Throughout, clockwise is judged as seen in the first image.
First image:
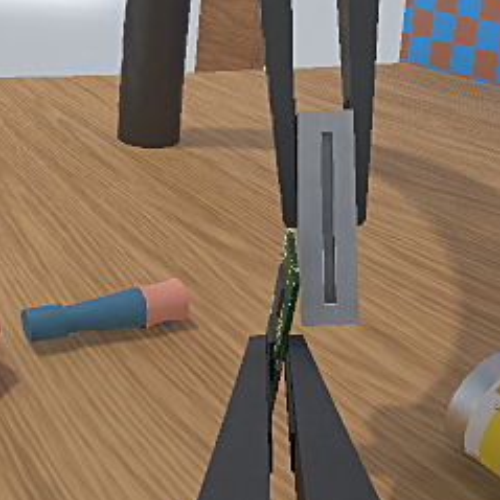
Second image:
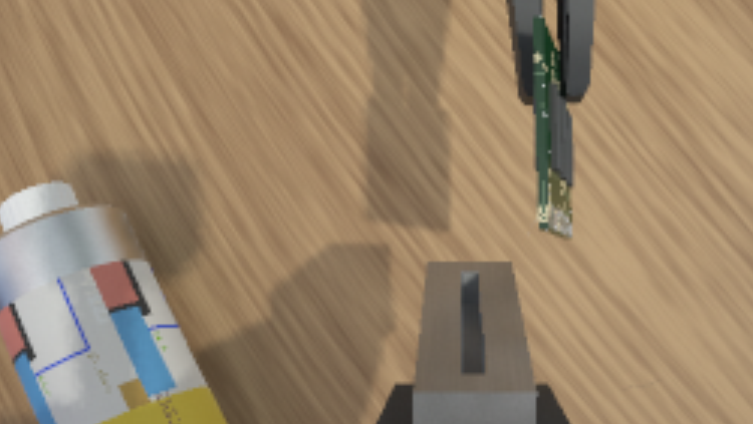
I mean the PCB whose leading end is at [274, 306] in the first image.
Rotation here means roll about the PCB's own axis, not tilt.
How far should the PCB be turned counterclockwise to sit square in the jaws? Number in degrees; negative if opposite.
11
